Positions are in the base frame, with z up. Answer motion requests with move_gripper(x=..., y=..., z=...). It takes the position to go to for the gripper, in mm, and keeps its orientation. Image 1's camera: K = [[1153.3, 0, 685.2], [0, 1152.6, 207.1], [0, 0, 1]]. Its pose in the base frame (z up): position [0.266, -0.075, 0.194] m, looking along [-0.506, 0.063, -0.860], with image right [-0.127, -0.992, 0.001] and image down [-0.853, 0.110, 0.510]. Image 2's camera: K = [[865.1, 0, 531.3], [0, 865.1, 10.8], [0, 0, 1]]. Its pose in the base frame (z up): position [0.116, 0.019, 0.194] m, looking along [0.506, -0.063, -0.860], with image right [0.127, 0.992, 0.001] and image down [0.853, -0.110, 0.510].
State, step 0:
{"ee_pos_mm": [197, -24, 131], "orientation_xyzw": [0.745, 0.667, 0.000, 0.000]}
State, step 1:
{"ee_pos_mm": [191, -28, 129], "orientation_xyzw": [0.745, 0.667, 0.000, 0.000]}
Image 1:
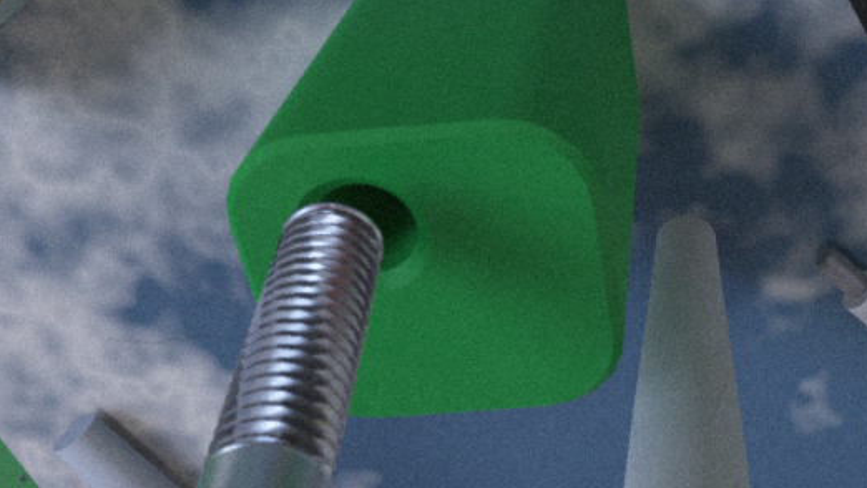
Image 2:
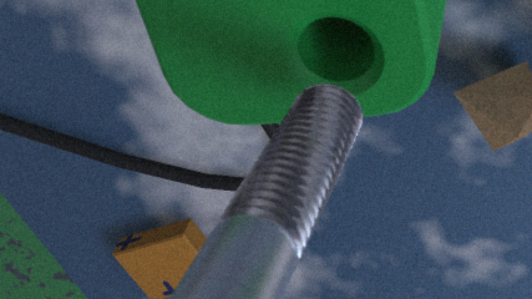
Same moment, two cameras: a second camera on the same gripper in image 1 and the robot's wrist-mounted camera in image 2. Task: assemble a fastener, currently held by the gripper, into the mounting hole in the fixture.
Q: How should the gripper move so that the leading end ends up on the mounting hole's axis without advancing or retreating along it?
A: move_gripper(x=186, y=-28, z=129)
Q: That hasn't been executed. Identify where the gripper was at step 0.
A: [197, -24, 131]
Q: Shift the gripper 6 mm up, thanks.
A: move_gripper(x=191, y=-28, z=135)
